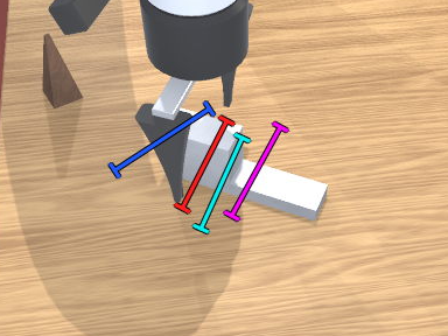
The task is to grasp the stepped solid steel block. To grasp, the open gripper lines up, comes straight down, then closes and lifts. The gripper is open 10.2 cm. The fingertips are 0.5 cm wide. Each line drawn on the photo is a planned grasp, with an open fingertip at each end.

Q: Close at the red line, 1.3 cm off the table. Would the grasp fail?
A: No.
